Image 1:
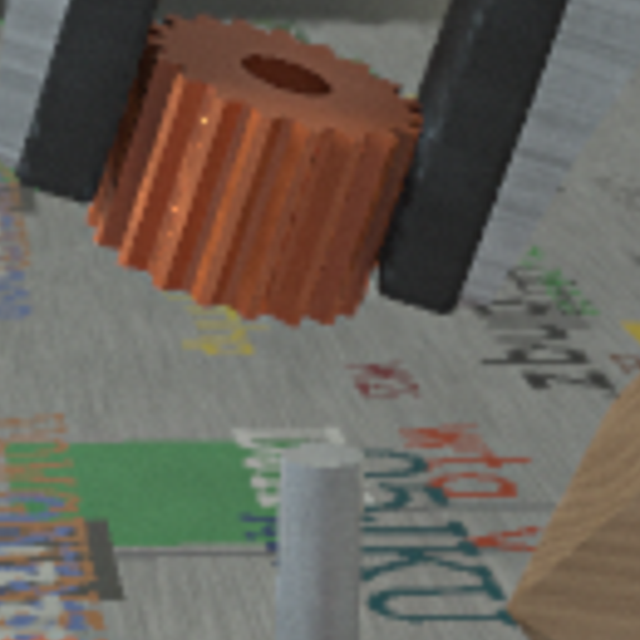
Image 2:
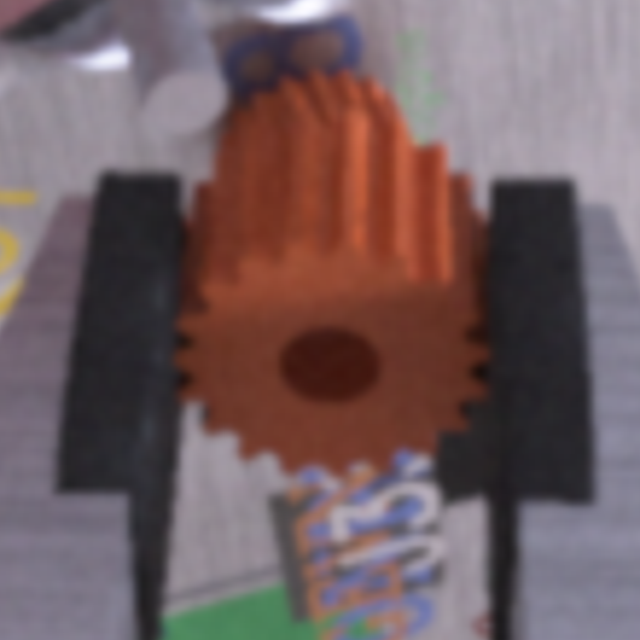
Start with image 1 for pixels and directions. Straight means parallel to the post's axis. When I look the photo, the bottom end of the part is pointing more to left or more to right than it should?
left
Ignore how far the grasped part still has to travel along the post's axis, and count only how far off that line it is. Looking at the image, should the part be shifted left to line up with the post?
No
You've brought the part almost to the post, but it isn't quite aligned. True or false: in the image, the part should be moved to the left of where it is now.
False
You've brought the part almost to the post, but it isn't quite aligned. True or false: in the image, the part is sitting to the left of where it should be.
True
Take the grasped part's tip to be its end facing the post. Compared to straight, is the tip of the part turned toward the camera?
No
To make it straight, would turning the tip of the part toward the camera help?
Yes
